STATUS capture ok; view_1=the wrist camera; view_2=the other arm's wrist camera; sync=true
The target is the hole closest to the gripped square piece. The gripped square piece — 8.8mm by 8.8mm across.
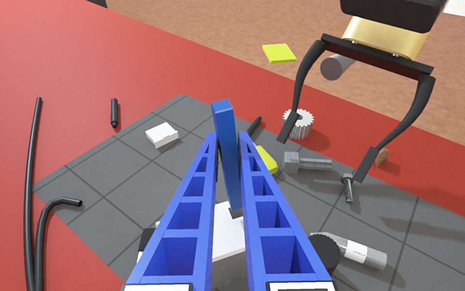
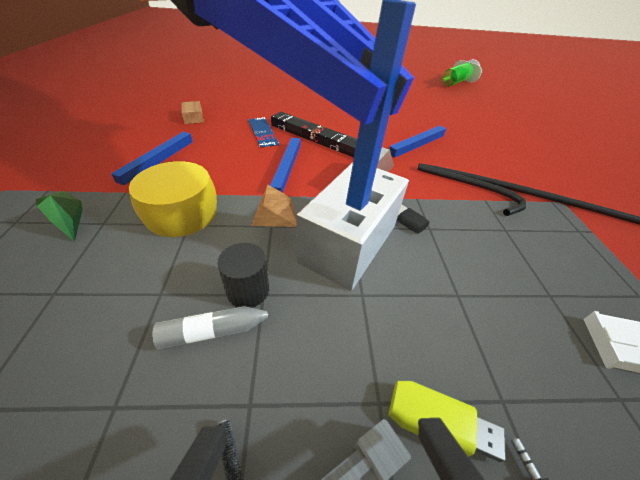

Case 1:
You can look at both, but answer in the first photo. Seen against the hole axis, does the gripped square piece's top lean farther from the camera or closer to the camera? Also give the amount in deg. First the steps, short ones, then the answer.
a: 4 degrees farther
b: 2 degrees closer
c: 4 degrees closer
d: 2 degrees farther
Bottom at (236, 204)
50 mm back along its center line: (228, 153)
If it were straight, that would be at (236, 151)
The difference has a component of 2.6 px closer to the camera
At about 1.26 px/mm, that's 2.6 / 1.26 = 2.1 mm
Its top leans asin(2.1 / 50) = 2° that way, so its bottom points farther from the camera
So: b
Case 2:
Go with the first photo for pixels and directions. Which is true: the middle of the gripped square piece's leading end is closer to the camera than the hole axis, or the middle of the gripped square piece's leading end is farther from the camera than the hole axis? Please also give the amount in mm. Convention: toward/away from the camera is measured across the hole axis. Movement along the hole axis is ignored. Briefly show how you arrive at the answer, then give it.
The first photo: bottom at (236, 204), hole at (236, 211)
The second photo: bottom at (356, 204), hole at (353, 218)
Let g be the gap along the axis, d the offset away from the first photo's camera, and s the offset to the right in the first photo
s ≈ -0.5 mm
In the first photo it looks 4.8 mm out along the axis: 0.56 g + 0.83 d = 4.8
In the second photo it looks 7.0 mm out along the axis: 0.76 g - 0.43 d - 0.49 s = 7.0
Solving: g = 8.8 mm, d = -0.2 mm
So: Closer, 0.2 mm
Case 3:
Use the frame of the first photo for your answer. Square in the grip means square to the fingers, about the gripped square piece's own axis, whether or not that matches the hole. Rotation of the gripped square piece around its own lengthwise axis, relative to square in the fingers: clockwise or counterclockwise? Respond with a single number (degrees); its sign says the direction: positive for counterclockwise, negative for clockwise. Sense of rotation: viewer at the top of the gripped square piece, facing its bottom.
16
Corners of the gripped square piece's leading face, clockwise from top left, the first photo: (229, 201), (239, 198), (243, 207), (232, 210)
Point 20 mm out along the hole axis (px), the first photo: (237, 193)
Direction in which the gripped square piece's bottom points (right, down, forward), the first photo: [0.09, 0.71, 0.70]
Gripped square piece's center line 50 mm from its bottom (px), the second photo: (378, 103)
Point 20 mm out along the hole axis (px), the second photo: (359, 187)
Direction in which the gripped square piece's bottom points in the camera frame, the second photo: [-0.09, 0.76, 0.65]
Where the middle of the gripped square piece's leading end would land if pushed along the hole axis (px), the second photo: (354, 217)
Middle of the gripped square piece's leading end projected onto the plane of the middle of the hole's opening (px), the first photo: (236, 211)
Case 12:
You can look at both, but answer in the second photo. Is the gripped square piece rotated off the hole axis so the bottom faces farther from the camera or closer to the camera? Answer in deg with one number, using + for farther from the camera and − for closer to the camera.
-5
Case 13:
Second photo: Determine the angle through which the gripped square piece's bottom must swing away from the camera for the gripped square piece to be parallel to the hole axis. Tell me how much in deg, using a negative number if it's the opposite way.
5
